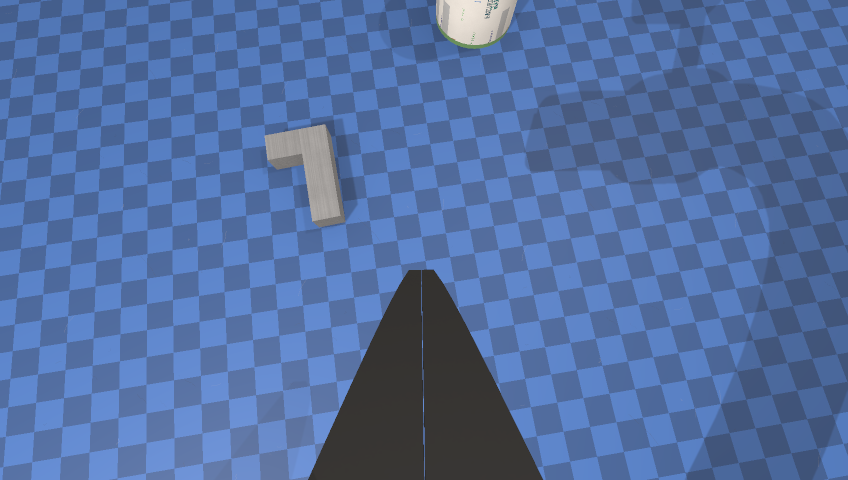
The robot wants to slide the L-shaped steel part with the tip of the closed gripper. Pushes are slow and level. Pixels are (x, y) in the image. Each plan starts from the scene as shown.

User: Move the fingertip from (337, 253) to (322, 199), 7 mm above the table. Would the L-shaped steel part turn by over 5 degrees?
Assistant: No

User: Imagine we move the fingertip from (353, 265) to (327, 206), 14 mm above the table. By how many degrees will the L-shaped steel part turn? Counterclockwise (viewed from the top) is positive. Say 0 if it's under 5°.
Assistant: 0

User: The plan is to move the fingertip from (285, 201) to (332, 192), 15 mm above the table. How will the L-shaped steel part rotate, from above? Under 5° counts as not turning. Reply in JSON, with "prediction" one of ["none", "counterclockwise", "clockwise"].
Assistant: {"prediction": "counterclockwise"}

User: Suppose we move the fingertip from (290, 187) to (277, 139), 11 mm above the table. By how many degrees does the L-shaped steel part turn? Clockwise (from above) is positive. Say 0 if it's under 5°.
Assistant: 27

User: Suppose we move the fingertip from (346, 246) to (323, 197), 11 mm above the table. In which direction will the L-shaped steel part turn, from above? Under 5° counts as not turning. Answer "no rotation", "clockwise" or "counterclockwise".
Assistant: no rotation

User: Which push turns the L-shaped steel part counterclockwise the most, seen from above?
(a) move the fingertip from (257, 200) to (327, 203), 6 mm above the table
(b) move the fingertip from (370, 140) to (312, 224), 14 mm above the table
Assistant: (a)

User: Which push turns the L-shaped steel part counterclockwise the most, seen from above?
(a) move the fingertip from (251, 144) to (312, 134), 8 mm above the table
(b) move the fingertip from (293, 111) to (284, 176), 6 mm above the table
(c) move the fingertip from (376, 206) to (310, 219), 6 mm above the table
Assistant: (b)
